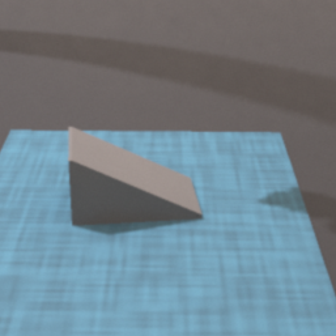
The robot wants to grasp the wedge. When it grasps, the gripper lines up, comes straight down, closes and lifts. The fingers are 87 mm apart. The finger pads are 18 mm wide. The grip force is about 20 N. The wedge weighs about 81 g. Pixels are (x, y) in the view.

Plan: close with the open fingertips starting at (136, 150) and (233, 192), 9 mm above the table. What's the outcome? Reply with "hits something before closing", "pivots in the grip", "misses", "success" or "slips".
slips
